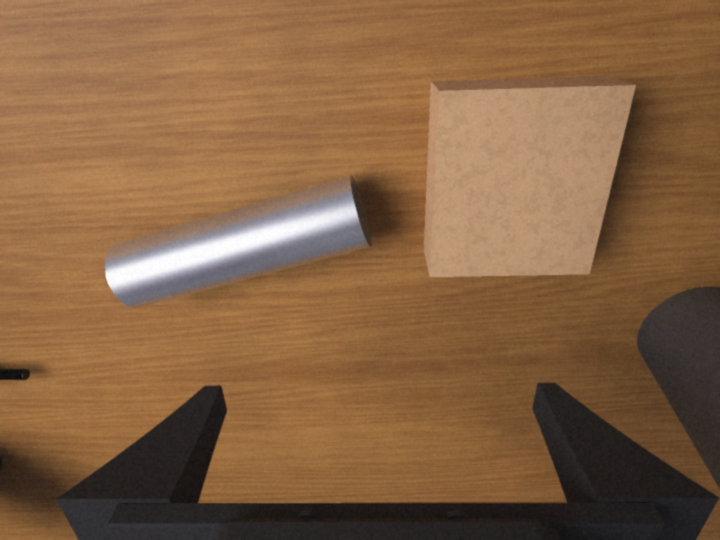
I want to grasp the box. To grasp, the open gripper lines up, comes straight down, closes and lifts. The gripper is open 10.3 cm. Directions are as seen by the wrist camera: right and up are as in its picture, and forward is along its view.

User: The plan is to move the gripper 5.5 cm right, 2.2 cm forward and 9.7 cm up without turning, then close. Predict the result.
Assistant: It's held firmly, and lifts cleanly.
